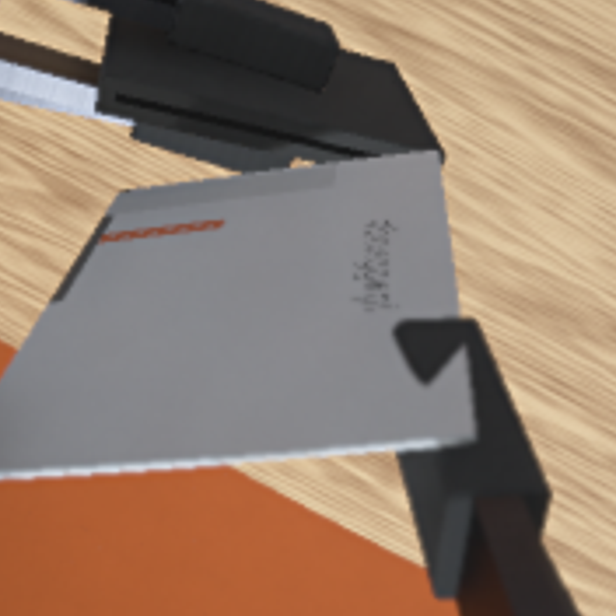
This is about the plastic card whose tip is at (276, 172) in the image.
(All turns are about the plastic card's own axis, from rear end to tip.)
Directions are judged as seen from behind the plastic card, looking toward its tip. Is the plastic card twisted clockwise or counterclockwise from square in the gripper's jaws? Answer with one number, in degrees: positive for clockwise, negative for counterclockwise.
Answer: -10

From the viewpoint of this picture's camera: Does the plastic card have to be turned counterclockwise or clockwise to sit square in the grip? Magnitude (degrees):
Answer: clockwise, 10°

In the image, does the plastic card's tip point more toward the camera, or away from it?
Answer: away

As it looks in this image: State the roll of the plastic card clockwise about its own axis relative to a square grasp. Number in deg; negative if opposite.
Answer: -10

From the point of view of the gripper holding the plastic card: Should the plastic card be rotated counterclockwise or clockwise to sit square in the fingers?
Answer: clockwise
